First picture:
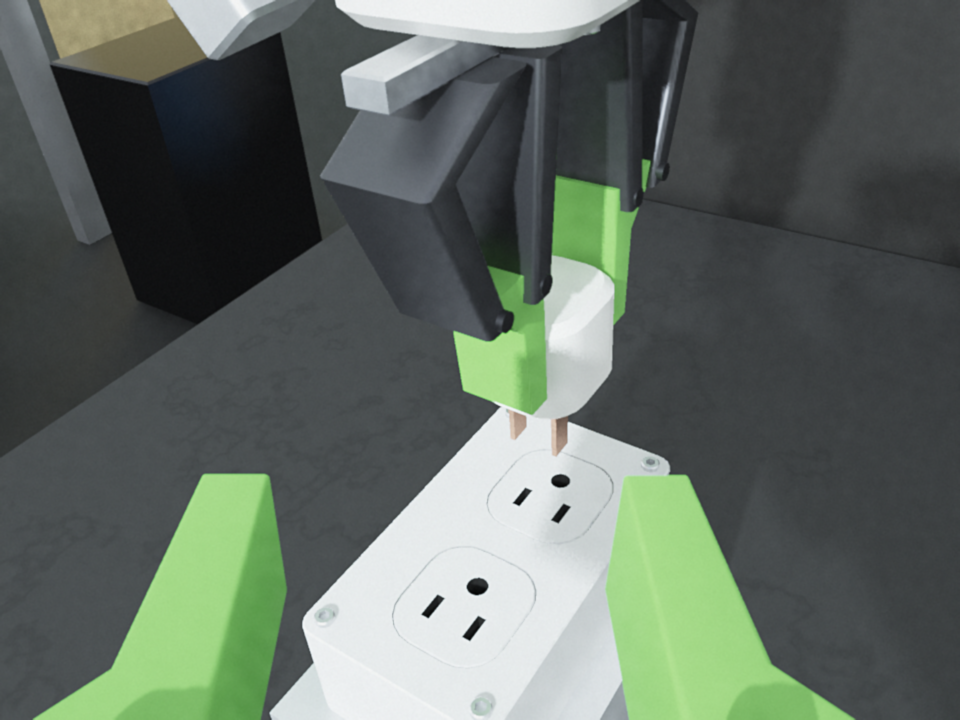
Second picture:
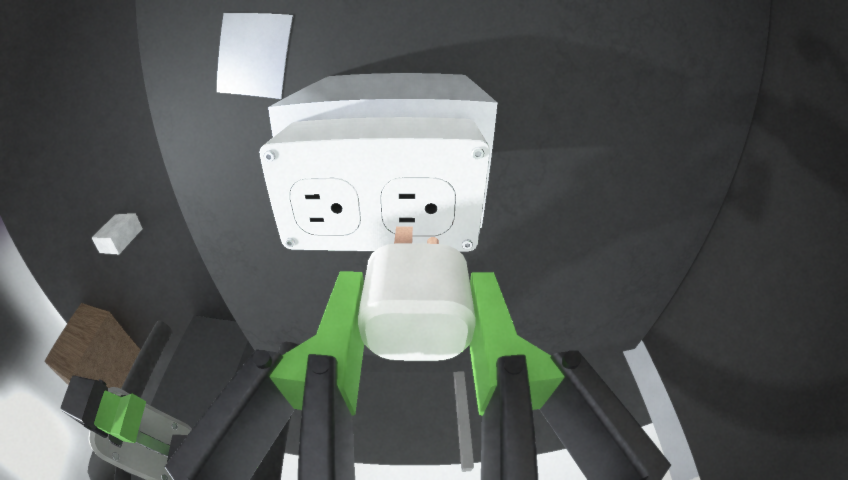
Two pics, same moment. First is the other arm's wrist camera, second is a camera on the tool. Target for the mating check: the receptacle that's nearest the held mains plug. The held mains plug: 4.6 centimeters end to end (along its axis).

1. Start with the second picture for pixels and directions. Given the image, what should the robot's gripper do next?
It's lined up and straight, so guide it straight in.

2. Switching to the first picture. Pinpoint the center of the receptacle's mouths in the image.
[550, 493]

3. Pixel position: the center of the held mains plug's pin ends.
[548, 430]

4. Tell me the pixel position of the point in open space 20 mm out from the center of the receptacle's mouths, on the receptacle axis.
[549, 442]

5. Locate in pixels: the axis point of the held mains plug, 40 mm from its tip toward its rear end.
[545, 309]

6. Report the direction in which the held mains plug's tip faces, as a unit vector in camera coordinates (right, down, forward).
[0.07, 0.79, 0.61]

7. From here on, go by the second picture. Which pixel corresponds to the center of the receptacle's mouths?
[418, 208]

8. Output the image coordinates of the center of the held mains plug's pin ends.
[417, 240]

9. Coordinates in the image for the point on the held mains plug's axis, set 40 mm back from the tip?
[416, 322]

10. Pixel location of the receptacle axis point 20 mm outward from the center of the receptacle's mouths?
[418, 234]

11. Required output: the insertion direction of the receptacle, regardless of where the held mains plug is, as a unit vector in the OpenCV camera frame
[-0.03, -0.58, 0.82]

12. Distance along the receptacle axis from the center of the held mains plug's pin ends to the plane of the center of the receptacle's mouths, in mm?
25 mm

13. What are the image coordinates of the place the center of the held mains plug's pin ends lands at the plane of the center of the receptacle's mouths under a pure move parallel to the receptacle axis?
[418, 208]

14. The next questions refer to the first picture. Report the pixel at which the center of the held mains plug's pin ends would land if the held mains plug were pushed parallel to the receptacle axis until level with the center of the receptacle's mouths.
[550, 493]
